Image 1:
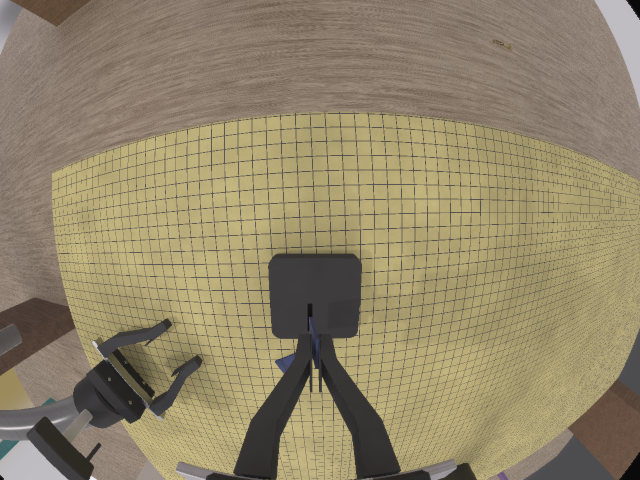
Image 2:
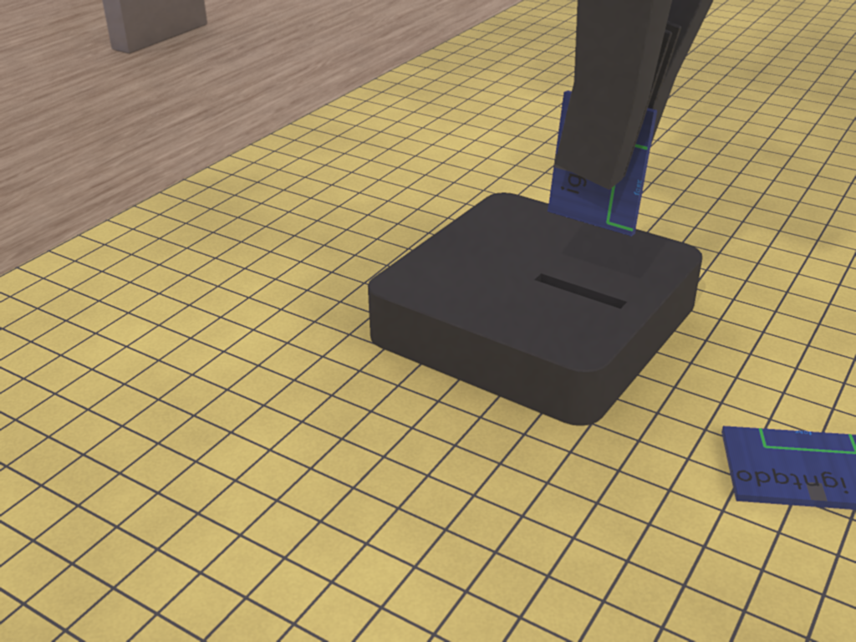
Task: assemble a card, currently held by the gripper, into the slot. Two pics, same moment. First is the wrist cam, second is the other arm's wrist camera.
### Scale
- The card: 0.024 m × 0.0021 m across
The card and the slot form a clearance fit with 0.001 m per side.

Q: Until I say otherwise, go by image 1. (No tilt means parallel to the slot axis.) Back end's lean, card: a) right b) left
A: a
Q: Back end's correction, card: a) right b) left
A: b
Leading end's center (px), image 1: [310, 330]
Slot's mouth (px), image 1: [309, 317]
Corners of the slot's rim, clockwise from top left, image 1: [307, 303], [312, 303], [312, 331], [307, 331]
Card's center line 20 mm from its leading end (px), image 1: [314, 345]
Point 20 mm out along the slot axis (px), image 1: [309, 329]
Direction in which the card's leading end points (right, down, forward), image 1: [-0.13, -0.13, 0.98]
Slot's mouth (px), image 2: [579, 290]
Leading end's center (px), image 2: [590, 223]
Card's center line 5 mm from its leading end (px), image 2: [593, 204]
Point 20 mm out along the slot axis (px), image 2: [585, 225]
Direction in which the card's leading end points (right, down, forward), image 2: [-0.07, 0.89, 0.46]
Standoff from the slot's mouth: 21 mm
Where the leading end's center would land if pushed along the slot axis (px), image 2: [583, 290]
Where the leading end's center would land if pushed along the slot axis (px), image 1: [310, 318]
